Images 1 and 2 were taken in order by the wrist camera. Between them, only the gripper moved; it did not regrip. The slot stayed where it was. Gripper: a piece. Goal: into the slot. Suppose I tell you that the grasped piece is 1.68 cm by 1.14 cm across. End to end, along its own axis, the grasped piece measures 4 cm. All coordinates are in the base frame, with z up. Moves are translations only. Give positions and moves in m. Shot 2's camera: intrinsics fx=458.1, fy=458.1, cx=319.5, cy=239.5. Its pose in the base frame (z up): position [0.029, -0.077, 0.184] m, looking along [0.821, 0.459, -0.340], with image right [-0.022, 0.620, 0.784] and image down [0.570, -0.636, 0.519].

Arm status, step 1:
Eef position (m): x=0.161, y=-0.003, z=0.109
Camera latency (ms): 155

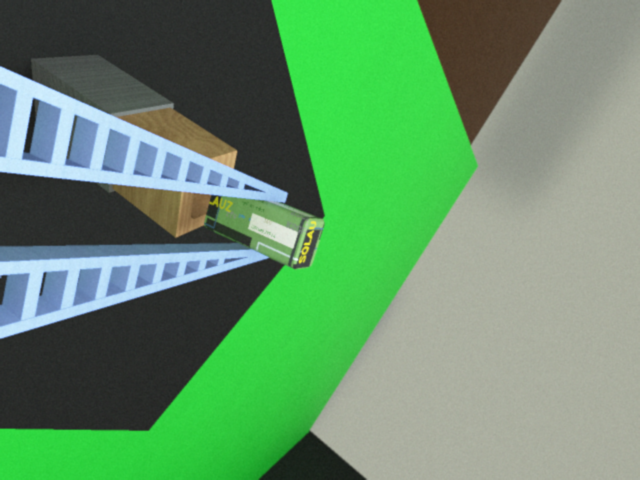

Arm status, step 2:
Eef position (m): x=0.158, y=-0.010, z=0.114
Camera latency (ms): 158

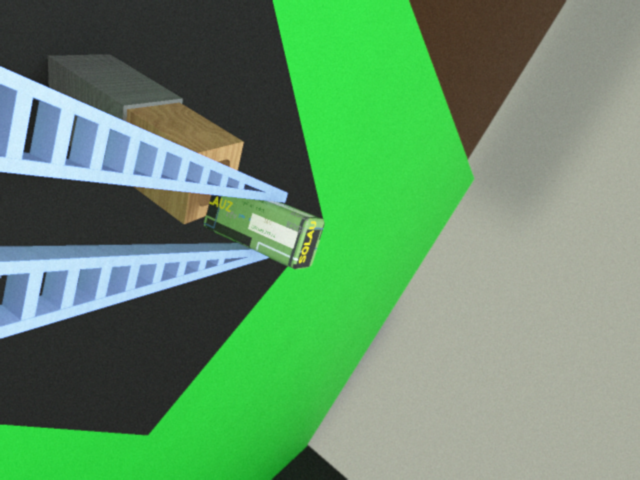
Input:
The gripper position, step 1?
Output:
x=0.161, y=-0.003, z=0.109
